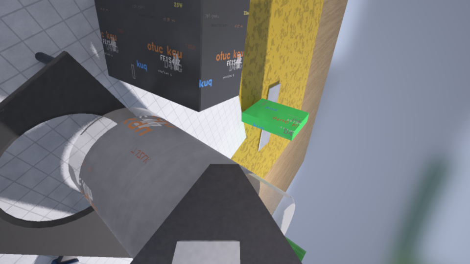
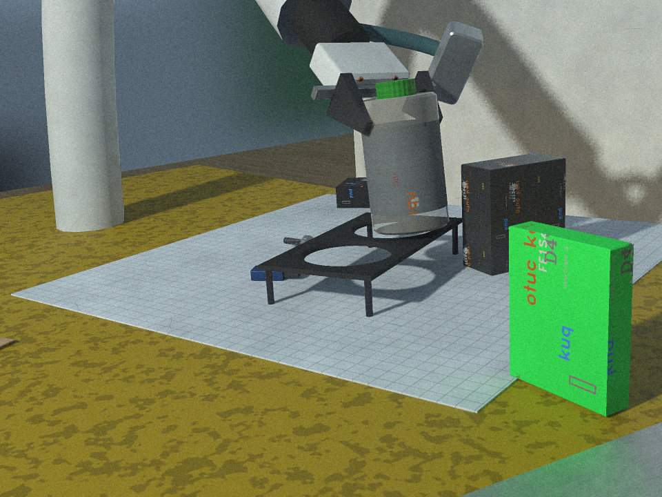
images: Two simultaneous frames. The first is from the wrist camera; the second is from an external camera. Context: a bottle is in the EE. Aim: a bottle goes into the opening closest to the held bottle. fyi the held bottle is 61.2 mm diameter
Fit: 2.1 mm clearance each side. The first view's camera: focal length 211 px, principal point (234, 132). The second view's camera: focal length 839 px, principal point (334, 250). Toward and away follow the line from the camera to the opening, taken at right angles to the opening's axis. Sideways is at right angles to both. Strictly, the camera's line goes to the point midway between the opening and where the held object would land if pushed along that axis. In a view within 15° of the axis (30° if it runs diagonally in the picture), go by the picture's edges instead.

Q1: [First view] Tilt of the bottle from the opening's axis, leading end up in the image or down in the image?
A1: Up

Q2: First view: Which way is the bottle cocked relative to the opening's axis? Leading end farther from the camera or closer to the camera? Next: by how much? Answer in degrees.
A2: 1 deg farther

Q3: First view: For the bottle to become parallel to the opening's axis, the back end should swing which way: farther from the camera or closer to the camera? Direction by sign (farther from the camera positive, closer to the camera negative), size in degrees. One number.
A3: +1

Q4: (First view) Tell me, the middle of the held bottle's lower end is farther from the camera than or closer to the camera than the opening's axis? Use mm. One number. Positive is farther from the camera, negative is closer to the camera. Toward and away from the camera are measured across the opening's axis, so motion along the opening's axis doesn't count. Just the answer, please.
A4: +10.2

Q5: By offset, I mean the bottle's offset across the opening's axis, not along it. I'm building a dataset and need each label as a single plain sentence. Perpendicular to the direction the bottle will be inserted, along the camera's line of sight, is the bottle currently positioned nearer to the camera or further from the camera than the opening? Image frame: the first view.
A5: It is positioned further from the camera.
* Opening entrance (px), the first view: (78, 169)
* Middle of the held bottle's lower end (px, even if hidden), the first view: (125, 151)
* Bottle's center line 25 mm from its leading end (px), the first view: (147, 170)
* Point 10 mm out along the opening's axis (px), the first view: (87, 177)
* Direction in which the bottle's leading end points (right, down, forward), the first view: [-0.78, -0.40, 0.49]
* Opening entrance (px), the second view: (393, 227)
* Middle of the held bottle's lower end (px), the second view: (411, 227)
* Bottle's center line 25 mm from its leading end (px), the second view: (407, 196)
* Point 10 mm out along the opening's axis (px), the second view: (392, 215)
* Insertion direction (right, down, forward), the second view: [0.06, 0.96, 0.26]
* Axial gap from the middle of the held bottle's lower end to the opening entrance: 4.6 mm
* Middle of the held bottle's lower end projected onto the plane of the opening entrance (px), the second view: (411, 232)
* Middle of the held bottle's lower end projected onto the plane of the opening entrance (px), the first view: (120, 148)
